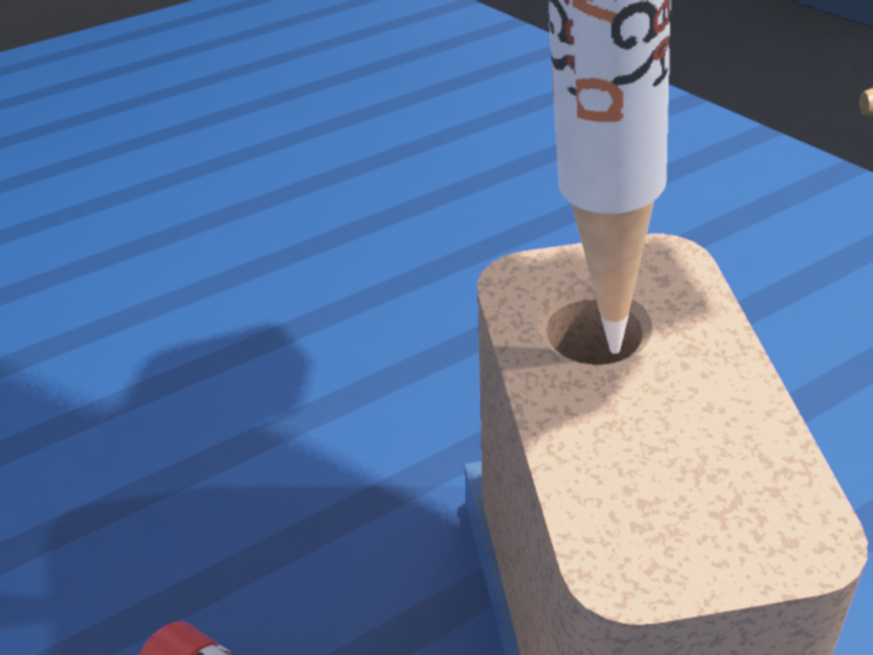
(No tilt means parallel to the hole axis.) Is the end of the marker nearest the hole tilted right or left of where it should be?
right
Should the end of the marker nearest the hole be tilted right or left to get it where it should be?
left
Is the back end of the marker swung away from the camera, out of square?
No
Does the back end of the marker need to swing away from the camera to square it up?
Yes
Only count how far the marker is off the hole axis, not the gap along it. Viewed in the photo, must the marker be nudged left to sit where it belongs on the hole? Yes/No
Yes
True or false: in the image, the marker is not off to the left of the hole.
True
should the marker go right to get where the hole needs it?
no
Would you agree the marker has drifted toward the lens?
Yes
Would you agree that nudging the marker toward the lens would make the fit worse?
Yes
